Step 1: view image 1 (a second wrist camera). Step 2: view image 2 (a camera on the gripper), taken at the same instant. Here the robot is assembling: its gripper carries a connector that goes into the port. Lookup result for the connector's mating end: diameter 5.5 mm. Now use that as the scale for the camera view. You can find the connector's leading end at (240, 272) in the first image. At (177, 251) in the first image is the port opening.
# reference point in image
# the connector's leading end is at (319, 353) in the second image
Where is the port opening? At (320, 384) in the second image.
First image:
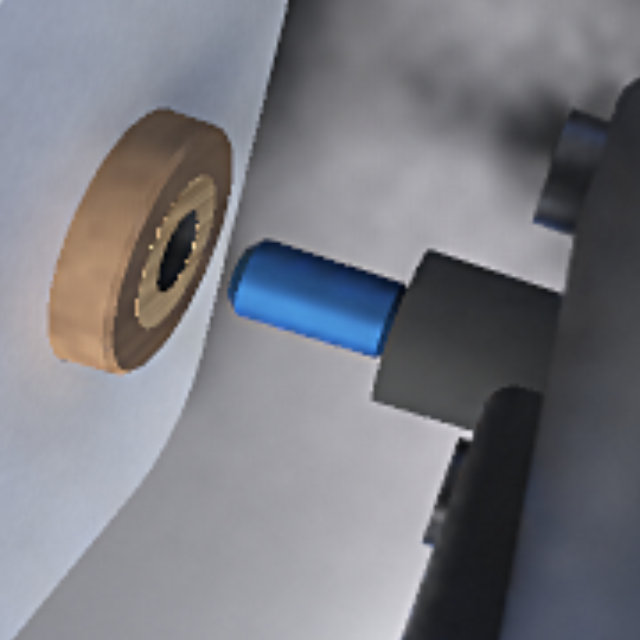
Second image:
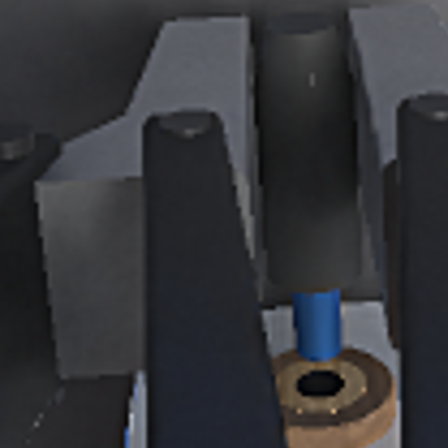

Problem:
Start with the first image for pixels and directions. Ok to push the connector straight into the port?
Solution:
Yes. It's lined up and straight, so push it straight in.
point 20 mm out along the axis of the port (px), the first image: (471, 343)
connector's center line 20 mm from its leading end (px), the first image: (527, 364)
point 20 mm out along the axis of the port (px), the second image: (310, 229)
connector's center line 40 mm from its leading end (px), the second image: (300, 26)
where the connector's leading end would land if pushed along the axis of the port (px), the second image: (321, 384)
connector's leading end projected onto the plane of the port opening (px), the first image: (177, 253)

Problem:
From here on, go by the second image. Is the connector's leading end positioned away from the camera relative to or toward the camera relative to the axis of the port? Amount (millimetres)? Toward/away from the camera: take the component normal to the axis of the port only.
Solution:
0.0 mm

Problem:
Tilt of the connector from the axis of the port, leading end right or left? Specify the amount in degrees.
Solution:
left, 0.1°
